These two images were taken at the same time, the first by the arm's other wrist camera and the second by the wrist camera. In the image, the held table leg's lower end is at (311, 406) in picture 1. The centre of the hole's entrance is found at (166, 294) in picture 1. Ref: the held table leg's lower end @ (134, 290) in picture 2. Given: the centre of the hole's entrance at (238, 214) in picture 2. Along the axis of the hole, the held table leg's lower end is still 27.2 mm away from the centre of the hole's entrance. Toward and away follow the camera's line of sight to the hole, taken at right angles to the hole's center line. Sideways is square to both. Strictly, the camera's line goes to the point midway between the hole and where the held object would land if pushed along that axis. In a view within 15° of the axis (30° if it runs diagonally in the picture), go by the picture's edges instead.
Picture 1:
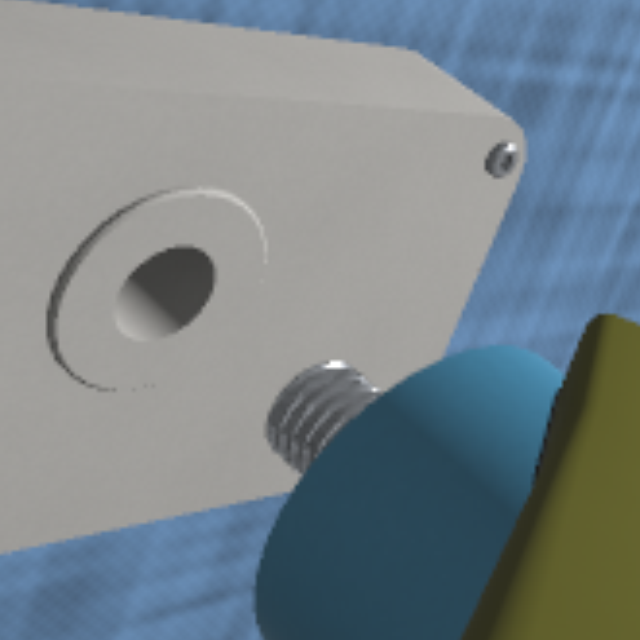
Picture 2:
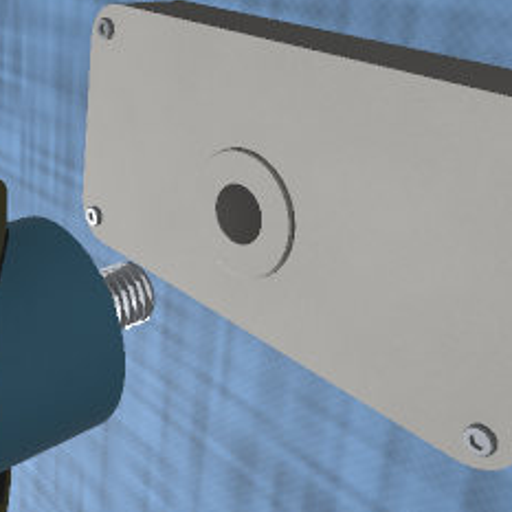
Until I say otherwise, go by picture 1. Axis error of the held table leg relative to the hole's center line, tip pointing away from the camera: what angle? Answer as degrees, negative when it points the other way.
3
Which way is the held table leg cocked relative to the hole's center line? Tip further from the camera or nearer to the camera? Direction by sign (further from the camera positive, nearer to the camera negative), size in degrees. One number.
3
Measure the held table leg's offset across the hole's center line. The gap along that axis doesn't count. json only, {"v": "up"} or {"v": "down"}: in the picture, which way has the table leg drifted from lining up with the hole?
{"v": "up"}
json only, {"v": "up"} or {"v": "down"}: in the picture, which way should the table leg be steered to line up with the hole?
{"v": "down"}
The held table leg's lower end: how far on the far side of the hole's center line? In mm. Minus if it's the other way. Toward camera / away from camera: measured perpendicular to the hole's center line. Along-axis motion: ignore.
-7.2
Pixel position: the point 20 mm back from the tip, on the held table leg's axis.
(456, 541)
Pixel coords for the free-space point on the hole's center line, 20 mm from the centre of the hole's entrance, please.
(285, 406)
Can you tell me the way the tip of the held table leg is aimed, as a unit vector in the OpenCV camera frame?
[-0.72, -0.49, 0.50]
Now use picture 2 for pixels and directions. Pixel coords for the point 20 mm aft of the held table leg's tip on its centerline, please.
(29, 330)
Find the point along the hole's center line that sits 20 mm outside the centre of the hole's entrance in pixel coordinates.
(152, 237)
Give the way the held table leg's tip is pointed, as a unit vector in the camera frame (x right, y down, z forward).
[0.79, -0.19, 0.58]
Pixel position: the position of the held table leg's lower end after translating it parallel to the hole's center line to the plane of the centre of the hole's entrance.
(254, 252)
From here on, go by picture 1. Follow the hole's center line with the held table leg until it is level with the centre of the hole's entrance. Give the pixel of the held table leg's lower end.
(140, 247)
